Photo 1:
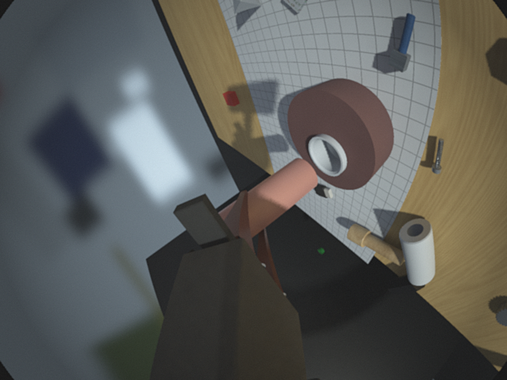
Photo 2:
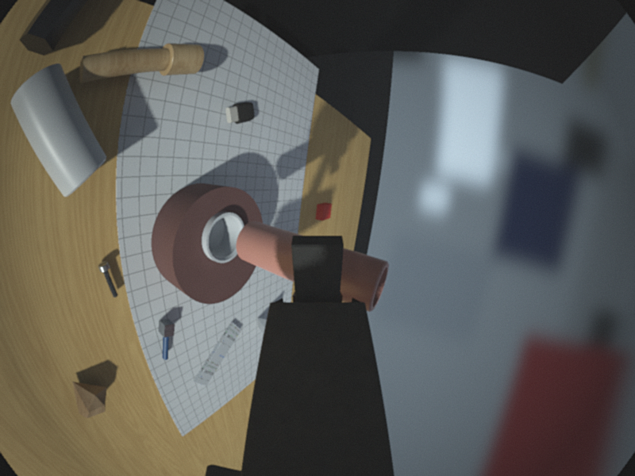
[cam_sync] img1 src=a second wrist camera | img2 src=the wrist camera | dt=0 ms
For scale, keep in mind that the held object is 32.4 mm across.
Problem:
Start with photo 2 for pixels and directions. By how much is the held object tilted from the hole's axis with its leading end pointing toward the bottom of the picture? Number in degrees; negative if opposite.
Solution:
-2
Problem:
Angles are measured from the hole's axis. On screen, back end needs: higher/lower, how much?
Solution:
Higher, 2°
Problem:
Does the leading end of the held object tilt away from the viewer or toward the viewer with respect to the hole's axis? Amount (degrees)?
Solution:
away, 1°
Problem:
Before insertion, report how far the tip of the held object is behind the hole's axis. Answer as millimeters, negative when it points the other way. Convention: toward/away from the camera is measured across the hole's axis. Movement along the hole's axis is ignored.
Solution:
1
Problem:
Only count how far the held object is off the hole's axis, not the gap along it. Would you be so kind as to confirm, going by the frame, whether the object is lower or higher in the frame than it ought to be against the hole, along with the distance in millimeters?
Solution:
Higher, 4 mm
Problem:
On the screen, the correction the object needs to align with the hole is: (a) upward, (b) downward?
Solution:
(b) downward
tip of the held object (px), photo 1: x=304, y=172
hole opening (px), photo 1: x=324, y=157
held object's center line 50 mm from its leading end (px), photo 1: x=263, y=204
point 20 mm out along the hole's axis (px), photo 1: x=311, y=167
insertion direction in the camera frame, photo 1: [0.79, -0.57, 0.22]
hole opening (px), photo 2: x=226, y=238
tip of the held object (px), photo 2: x=251, y=241
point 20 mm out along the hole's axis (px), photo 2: x=242, y=243
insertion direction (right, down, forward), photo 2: [-0.88, -0.23, 0.42]
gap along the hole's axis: 27 mm
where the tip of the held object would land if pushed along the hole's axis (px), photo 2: x=229, y=233
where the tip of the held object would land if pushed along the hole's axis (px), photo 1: x=322, y=158
